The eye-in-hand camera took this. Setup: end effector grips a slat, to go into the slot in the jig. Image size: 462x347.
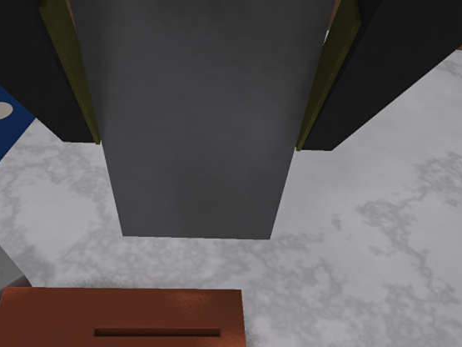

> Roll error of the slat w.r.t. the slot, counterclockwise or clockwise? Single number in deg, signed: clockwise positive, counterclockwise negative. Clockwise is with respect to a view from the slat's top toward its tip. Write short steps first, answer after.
Across its tip, its midline runs from (123, 233) to (269, 237)
Matched to the slot, that would run from (123, 234) to (269, 236)
So it's rolled about 1° clockwise
Answer: 1
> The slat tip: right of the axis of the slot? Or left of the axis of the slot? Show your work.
Tip at (196, 235), slot at (157, 331)
Gap along the axis ≈ 36.6 mm
Pushed straight in, it lands at (193, 296)
Its miss has a component of 36.6 px right
Scale that way ≈ 2.76 px/mm
Offset = 36.6 / 2.76 = 13.3 mm
Answer: right
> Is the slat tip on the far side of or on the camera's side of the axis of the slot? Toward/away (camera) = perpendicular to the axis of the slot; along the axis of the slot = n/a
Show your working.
Tip at (196, 235), slot at (157, 331)
Gap along the axis ≈ 36.6 mm
Pushed straight in, it lands at (193, 296)
Its miss has a component of 33.6 px away from the camera
Scale that way ≈ 2.48 px/mm
Offset = 33.6 / 2.48 = 13.5 mm
Answer: far side
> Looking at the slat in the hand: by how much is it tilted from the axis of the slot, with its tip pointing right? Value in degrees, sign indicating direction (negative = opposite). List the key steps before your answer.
Tip at (196, 235)
50 mm back along its center line: (200, 72)
If it were straight, that would be at (205, 72)
The difference has a component of 4.4 px left
At about 5.17 px/mm, that's 4.4 / 5.17 = 0.9 mm
Its top leans asin(0.9 / 50) = 1° that way, so its tip points right
Answer: 1
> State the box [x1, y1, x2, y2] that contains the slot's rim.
[93, 327, 220, 335]
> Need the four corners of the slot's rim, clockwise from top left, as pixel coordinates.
(94, 327), (220, 328), (220, 335), (93, 335)
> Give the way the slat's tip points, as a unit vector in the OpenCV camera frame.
[-0.04, 0.60, 0.80]
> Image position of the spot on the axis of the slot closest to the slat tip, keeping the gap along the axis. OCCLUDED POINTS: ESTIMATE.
(151, 274)
